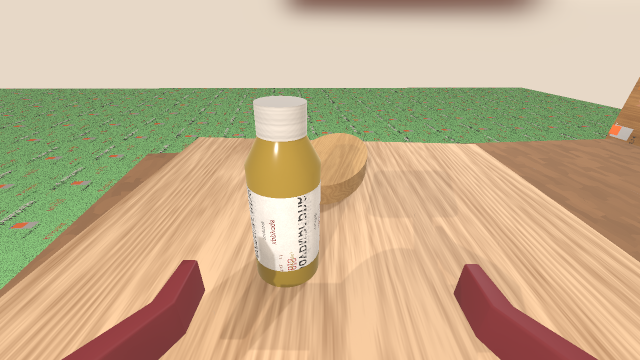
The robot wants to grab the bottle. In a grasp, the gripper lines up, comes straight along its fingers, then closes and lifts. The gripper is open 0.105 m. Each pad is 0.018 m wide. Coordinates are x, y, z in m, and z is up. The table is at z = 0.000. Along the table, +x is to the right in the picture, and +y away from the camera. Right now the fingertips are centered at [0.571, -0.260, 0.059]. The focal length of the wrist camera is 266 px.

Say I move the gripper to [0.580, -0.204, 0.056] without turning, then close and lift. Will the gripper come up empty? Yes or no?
Yes
